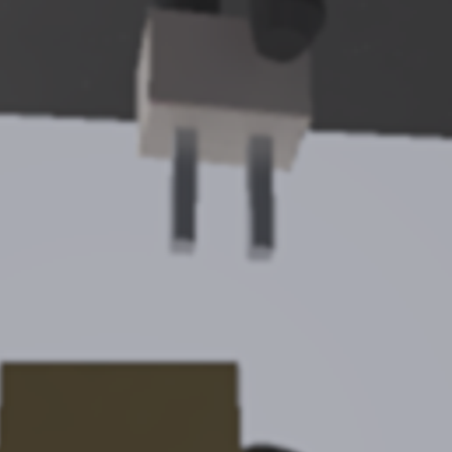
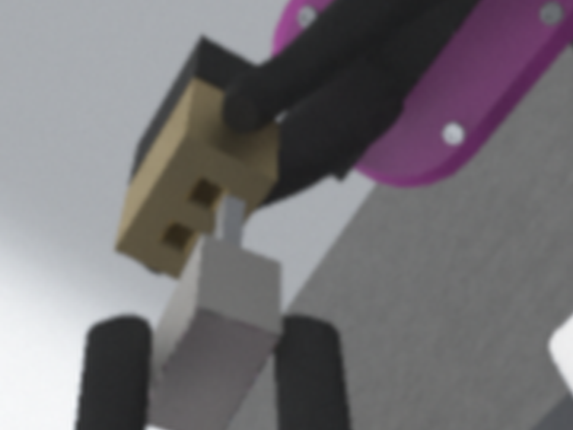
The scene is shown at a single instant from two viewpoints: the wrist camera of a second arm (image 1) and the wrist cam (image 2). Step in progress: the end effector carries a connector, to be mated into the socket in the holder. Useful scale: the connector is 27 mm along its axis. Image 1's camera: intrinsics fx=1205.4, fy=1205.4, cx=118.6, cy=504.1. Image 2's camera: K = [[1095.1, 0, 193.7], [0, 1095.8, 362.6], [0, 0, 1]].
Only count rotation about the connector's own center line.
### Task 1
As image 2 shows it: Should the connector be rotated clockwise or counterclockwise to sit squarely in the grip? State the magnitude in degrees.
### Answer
23 degrees counterclockwise
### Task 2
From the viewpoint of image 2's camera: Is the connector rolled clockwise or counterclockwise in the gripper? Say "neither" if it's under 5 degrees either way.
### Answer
clockwise
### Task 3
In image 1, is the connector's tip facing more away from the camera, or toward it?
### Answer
toward
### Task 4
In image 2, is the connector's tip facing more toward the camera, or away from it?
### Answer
away
